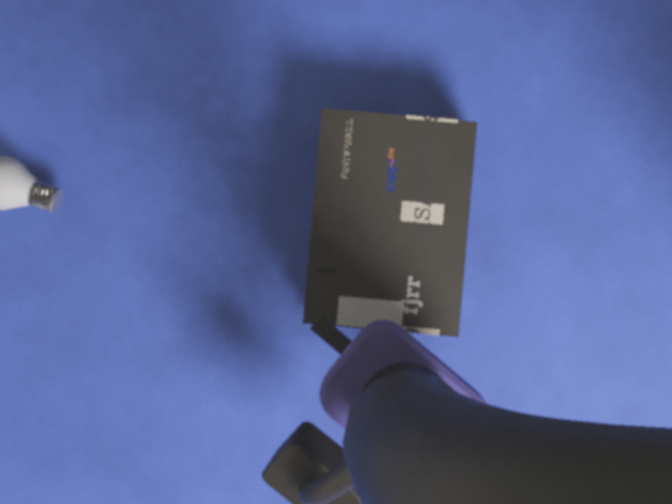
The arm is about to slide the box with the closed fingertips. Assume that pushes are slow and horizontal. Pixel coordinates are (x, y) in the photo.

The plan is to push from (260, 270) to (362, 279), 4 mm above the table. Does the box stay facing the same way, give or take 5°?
No.
